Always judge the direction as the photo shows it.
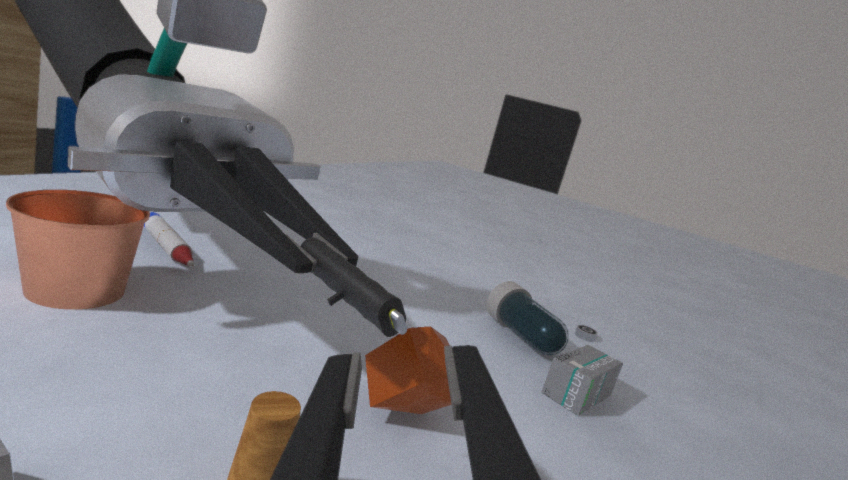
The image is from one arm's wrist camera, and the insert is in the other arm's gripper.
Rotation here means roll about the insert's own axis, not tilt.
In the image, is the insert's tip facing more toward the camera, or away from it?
Toward
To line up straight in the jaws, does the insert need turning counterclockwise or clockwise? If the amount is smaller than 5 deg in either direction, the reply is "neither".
Clockwise
